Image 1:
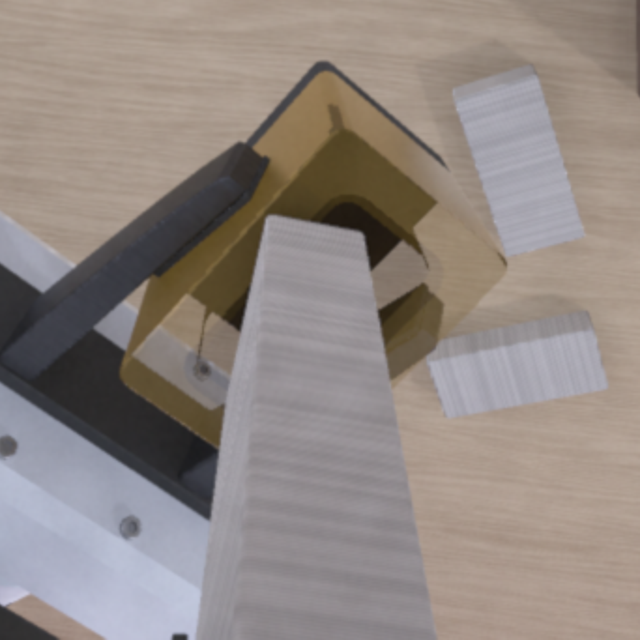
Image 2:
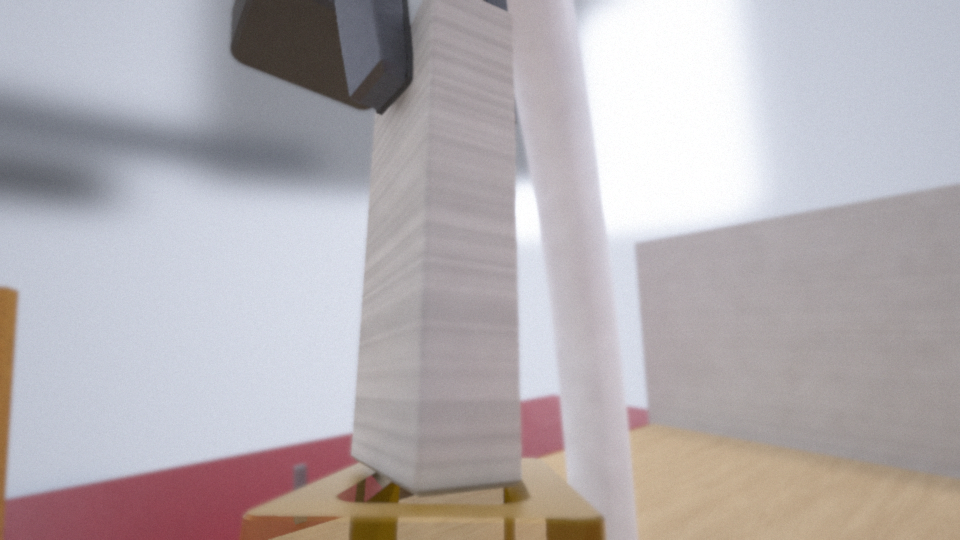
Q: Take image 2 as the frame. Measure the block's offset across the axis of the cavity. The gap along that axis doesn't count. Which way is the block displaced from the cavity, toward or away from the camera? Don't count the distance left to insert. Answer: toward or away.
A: toward
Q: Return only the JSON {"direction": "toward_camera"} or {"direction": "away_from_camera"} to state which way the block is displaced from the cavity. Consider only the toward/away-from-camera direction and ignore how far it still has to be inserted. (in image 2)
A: {"direction": "toward_camera"}
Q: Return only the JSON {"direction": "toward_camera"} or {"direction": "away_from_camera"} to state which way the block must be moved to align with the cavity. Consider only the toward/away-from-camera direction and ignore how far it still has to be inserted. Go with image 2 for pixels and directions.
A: {"direction": "away_from_camera"}
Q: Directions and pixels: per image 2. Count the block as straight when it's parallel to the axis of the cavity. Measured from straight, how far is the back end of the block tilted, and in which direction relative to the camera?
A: 2°, toward the camera
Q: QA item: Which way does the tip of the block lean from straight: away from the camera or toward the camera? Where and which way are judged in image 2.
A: The tip leans 2° away from the camera.
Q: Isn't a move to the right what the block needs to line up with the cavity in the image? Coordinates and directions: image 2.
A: Yes
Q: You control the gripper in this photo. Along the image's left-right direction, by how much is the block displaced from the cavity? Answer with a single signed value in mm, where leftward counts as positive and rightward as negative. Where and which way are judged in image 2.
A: +3 mm
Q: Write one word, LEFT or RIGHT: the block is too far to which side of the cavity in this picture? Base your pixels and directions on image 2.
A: LEFT
